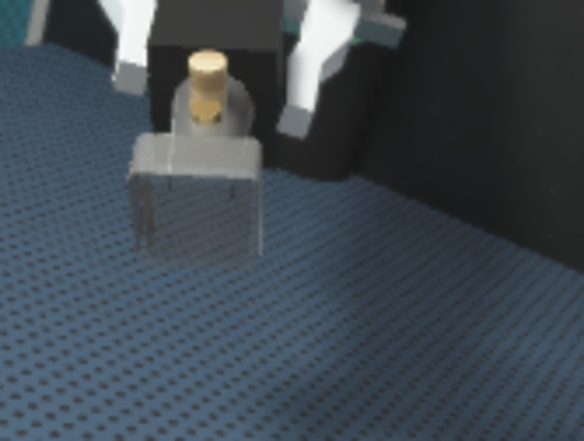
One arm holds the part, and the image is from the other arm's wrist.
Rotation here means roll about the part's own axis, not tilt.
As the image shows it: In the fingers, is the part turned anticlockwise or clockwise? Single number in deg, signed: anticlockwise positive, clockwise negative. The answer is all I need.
14
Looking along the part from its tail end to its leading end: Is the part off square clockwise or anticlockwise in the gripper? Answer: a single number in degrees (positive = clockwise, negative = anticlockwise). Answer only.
14
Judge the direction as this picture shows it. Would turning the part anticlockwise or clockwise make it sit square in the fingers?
Clockwise
